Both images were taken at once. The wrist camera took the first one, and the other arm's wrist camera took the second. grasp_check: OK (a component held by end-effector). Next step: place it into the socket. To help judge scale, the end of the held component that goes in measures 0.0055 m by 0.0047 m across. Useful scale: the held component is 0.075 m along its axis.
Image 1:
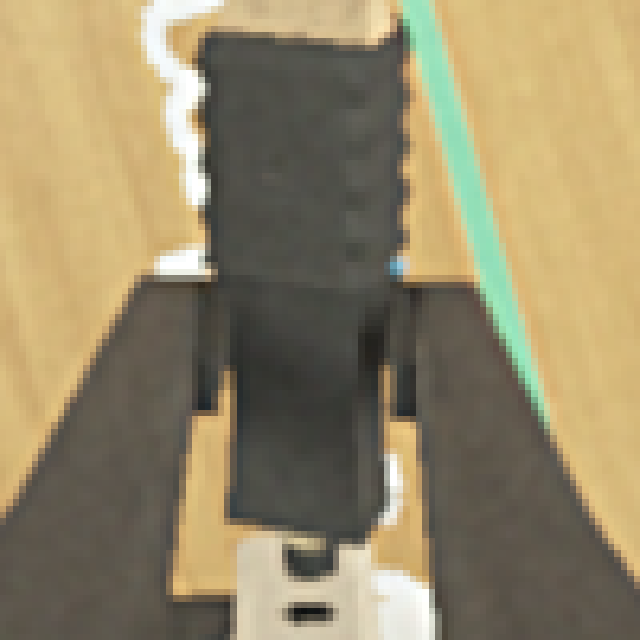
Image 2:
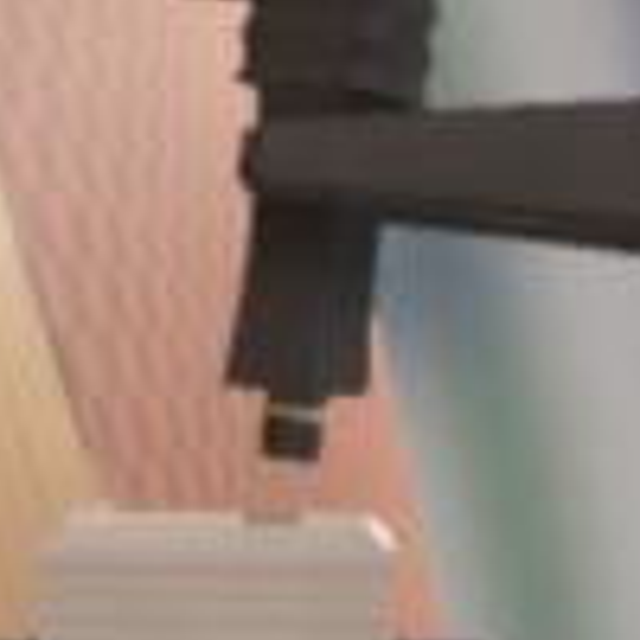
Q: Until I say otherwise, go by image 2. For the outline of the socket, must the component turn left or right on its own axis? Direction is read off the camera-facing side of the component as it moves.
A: right

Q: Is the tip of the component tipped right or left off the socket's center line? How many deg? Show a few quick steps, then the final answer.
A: Tip at (288, 459)
30 mm back along its center line: (330, 113)
If it were straight, that would be at (291, 110)
The difference has a component of 38.9 px right
At about 11.76 px/mm, that's 38.9 / 11.76 = 3.3 mm
Its tail end leans asin(3.3 / 30) = 6° that way, so its tip points left
Final answer: 6° left

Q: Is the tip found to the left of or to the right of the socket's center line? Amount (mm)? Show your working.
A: Tip at (288, 459), socket at (272, 518)
Gap along the axis ≈ 5.2 mm
Pushed straight in, it lands at (287, 518)
Its miss has a component of 15.1 px right
Scale that way ≈ 11.56 px/mm
Offset = 15.1 / 11.56 = 1.3 mm
Final answer: 1.3 mm right
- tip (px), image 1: (309, 568)
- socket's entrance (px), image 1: (309, 612)
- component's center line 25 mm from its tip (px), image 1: (306, 320)
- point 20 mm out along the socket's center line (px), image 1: (306, 412)
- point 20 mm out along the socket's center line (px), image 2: (274, 287)
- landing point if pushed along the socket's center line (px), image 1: (310, 619)

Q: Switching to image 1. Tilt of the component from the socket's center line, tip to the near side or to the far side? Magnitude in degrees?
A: 6° to the far side

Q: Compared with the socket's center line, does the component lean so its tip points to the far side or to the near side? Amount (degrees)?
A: 6° to the far side
